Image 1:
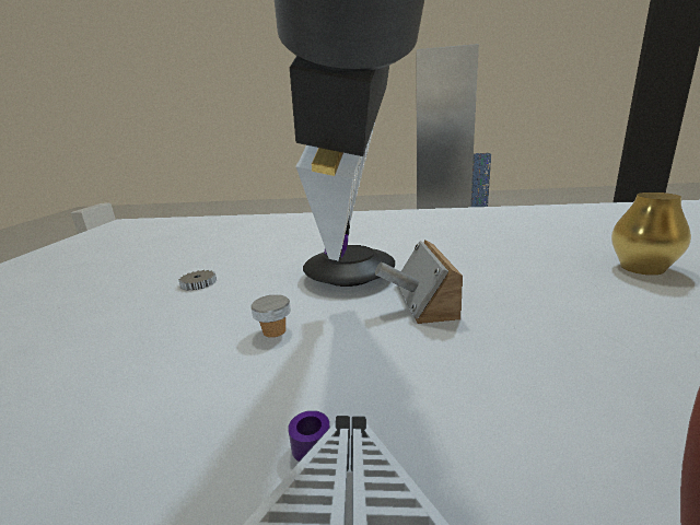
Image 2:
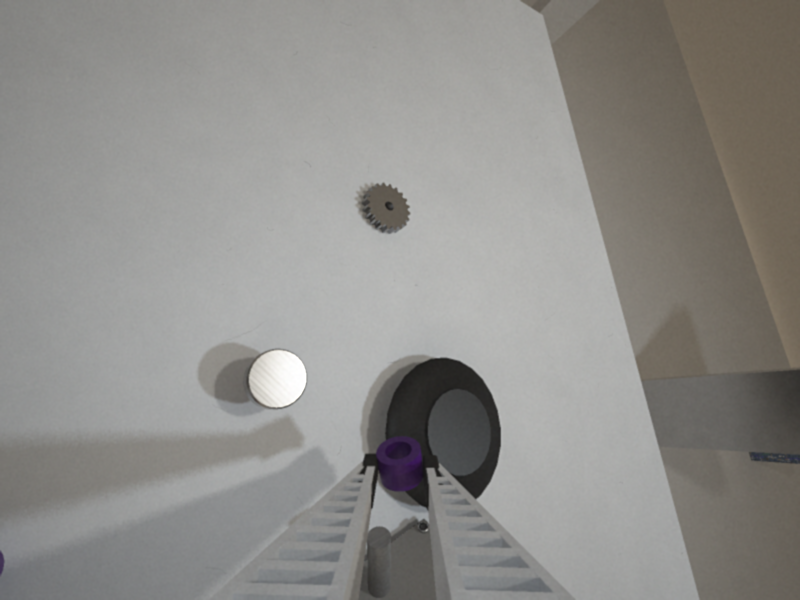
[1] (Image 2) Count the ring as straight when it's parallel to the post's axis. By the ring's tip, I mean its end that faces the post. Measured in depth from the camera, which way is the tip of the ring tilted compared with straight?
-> Toward the camera
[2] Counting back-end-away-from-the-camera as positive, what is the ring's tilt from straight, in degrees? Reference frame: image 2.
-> 5.4 degrees
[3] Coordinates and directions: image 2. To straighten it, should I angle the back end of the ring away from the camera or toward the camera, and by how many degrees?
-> Toward the camera, 5.4 degrees
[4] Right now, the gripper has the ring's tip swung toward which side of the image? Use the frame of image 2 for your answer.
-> Right
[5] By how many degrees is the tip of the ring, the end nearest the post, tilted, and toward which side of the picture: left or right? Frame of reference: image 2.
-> 7.7° to the right
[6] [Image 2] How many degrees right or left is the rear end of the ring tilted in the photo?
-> 7.7° left.
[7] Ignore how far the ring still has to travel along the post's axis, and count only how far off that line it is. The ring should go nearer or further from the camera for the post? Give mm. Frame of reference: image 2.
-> Nearer, 7 mm.
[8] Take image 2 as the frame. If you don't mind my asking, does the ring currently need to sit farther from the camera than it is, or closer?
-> closer
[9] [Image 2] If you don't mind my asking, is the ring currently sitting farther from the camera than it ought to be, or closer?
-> farther
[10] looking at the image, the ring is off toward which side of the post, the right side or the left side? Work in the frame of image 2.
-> the right side
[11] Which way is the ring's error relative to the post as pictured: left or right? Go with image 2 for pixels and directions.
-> Right
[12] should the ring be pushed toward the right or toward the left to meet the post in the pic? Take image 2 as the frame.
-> toward the left
